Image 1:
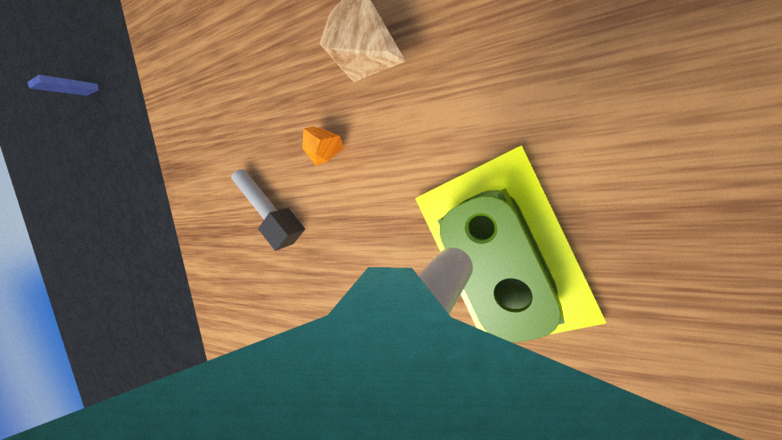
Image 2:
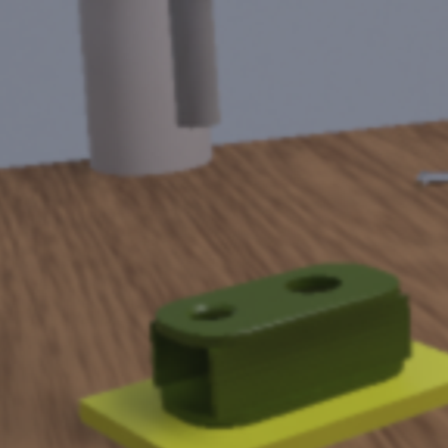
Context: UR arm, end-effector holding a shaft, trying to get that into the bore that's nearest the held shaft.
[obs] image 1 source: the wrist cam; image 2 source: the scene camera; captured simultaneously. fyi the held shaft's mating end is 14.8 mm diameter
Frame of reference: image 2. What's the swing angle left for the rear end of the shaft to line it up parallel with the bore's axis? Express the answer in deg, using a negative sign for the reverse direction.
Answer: -0.1

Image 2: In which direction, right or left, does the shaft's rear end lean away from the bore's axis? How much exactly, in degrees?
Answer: 0.1° left

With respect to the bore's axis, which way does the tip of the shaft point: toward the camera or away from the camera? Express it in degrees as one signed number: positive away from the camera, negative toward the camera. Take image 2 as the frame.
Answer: 0.3

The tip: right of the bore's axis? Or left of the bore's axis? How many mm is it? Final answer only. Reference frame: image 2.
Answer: 0.1 mm right
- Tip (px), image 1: [453, 265]
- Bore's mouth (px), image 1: [480, 228]
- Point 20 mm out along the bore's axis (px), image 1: [474, 237]
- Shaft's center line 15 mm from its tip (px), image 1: [443, 280]
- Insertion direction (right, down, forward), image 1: [0.42, -0.20, 0.88]
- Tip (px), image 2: [198, 123]
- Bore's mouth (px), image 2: [211, 311]
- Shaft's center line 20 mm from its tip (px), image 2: [194, 64]
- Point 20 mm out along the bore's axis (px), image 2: [207, 255]
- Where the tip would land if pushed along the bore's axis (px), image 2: [211, 311]
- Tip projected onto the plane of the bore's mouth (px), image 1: [480, 228]

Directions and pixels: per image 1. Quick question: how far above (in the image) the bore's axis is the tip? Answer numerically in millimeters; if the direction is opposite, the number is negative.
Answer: -0.1
